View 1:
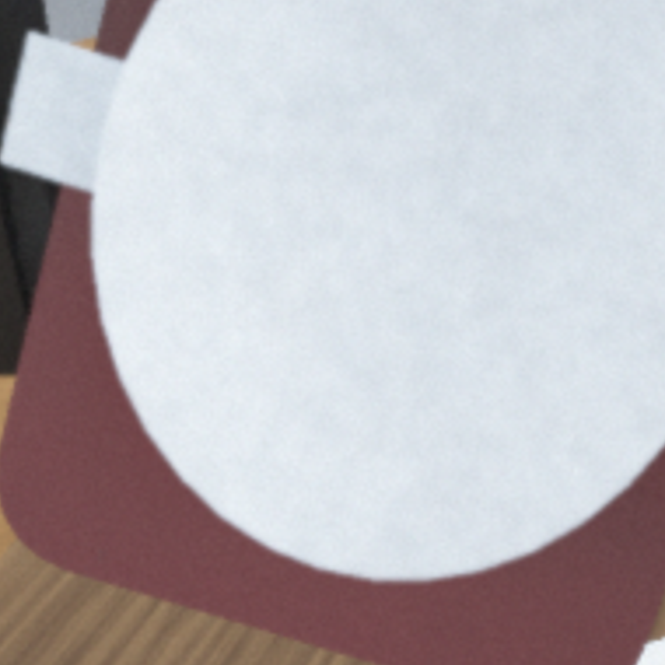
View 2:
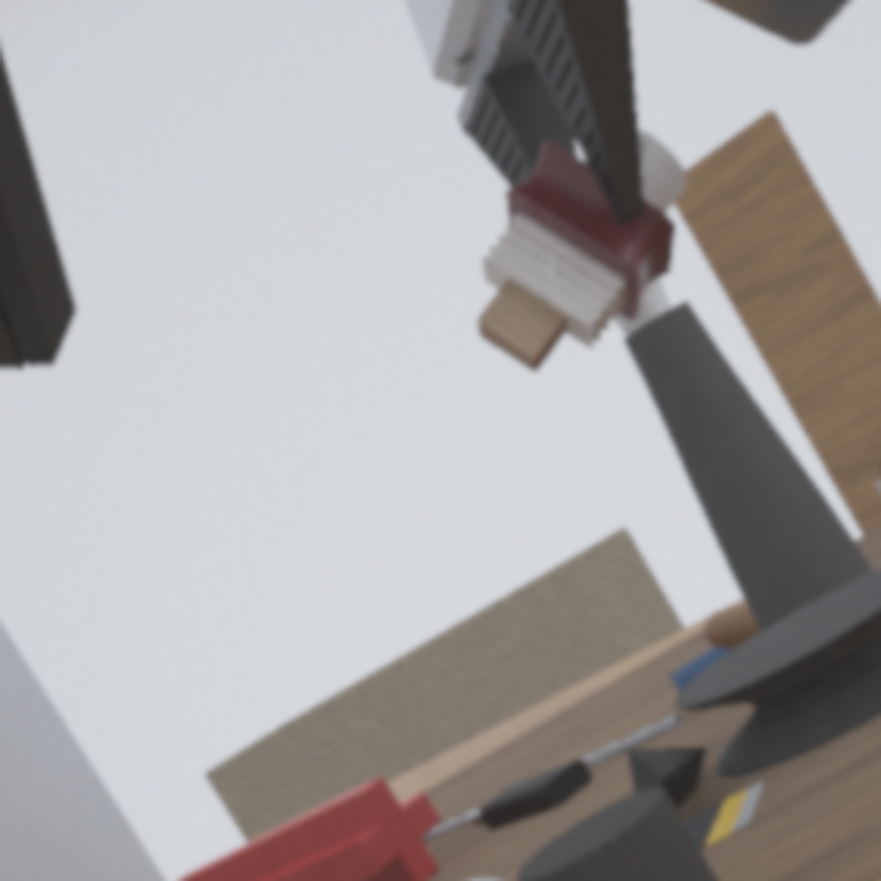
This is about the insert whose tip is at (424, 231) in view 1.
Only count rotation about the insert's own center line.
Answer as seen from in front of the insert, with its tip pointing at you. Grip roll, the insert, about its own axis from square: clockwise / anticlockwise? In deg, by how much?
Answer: 16 degrees anticlockwise
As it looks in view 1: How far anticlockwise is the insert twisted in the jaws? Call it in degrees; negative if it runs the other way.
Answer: -16
